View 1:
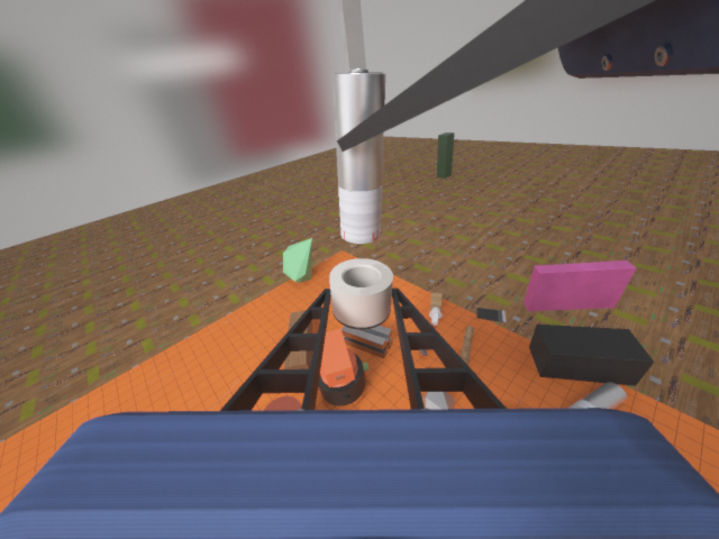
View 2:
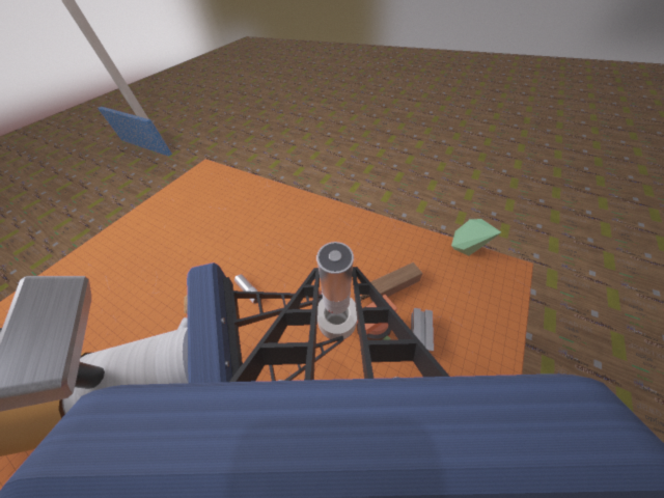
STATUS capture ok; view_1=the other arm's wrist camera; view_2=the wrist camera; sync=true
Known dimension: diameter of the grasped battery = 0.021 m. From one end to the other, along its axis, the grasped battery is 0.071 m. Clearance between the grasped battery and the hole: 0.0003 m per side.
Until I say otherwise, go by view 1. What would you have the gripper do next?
It's lined up and straight, so guide it straight in.
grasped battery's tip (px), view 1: (360, 234)
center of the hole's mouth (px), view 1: (361, 275)
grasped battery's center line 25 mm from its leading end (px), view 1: (360, 188)
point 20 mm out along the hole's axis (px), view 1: (360, 245)
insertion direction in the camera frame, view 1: [0.01, 0.83, 0.56]
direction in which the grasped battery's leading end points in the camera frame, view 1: [0.01, 0.83, 0.56]
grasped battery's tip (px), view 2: (336, 301)
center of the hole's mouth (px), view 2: (337, 312)
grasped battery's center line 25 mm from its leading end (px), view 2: (336, 288)
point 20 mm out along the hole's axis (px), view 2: (336, 304)
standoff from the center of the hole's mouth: 27 mm
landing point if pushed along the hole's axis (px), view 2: (337, 312)
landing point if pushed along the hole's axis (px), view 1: (361, 275)
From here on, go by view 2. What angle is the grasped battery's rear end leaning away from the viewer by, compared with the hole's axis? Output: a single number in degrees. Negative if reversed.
0
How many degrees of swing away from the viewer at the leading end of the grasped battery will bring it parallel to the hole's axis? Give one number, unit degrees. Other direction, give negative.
0
